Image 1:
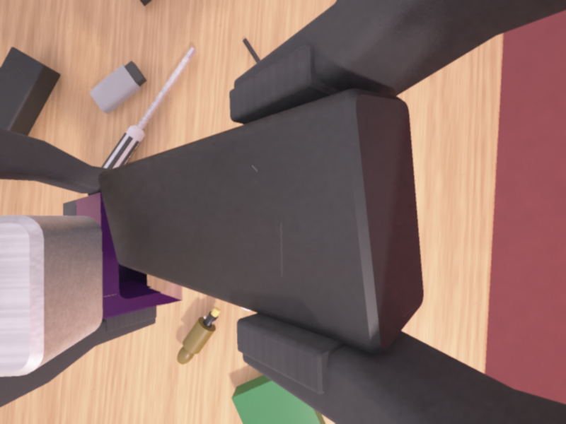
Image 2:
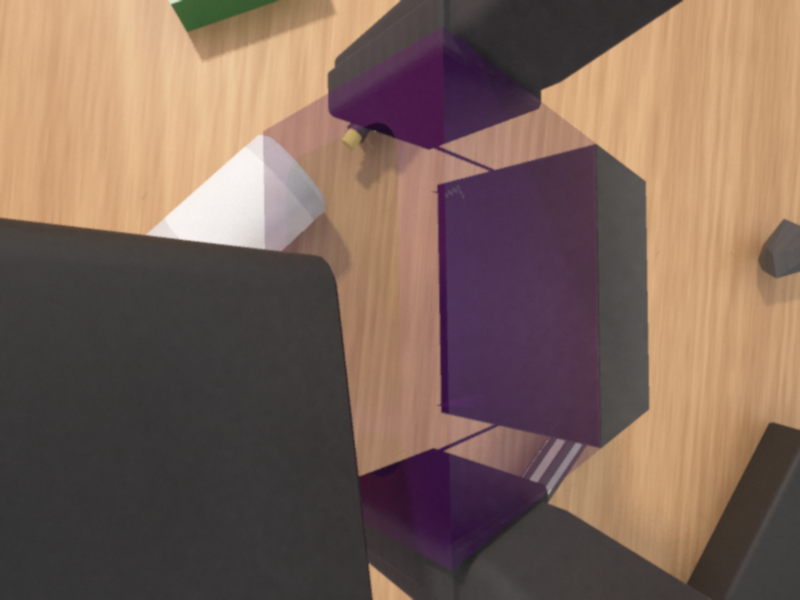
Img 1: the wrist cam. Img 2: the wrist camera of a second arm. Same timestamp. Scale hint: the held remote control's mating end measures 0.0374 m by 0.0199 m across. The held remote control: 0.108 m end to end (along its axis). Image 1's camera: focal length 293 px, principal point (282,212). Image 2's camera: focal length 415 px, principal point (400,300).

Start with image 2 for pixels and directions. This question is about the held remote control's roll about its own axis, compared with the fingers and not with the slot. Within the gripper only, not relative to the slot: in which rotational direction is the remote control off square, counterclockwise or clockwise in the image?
Counterclockwise
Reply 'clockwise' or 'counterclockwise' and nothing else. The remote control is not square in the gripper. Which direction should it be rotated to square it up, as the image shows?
clockwise
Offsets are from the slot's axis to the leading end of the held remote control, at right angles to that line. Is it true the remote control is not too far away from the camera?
Yes
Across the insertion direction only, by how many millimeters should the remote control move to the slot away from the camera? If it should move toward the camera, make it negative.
+4.5 mm
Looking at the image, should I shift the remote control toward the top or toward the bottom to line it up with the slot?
Shift it toward the top of the image.
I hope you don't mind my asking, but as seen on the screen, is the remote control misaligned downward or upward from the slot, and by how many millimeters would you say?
Downward, 17.3 mm
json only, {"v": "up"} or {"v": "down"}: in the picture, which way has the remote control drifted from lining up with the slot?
{"v": "down"}
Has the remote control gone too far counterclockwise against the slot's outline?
Yes
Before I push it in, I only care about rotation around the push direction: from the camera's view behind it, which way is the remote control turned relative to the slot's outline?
Counterclockwise
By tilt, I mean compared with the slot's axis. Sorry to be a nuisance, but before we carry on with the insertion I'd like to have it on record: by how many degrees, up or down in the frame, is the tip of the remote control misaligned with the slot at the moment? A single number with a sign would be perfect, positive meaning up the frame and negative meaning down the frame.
-2°
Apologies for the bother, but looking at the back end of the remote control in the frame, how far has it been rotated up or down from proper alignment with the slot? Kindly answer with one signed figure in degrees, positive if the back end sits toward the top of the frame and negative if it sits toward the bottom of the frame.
+2°
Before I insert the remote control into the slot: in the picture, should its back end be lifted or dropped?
Dropped
